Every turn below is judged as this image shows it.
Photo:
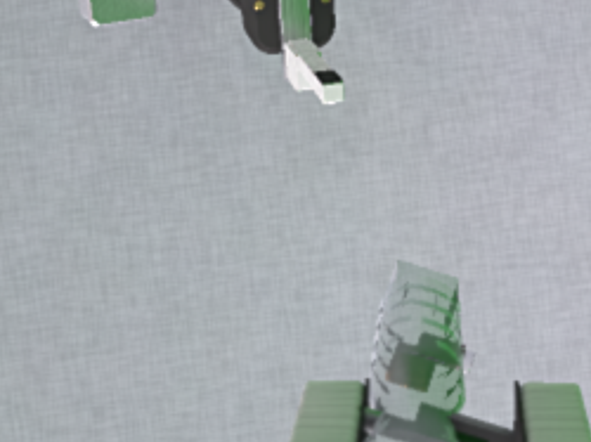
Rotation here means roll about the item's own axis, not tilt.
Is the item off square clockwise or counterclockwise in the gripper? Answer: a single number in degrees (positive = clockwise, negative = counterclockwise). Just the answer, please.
18
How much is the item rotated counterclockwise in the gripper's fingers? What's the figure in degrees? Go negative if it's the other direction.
-18
